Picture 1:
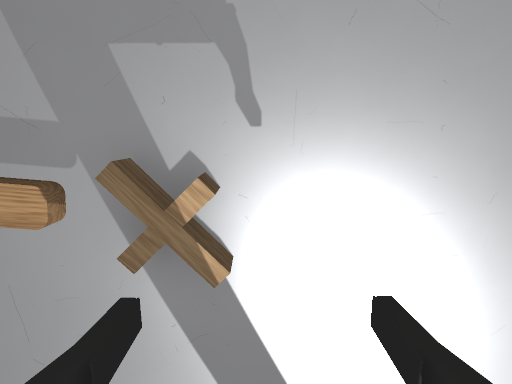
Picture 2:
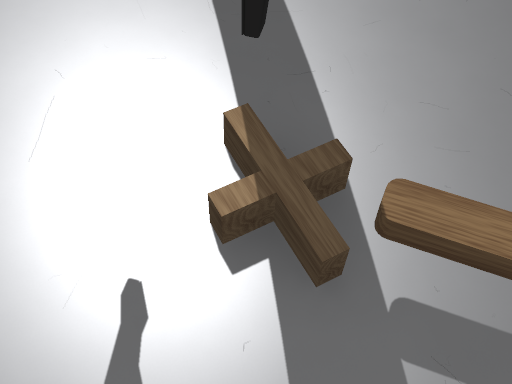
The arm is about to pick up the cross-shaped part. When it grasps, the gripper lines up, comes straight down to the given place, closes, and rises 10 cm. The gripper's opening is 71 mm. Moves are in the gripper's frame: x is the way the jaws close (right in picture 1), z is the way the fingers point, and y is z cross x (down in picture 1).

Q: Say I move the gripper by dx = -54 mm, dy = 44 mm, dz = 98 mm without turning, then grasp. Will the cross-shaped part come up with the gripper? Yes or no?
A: No

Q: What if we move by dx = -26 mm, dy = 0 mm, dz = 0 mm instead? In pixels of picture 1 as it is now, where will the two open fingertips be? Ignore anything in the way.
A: (55, 313) and (285, 311)
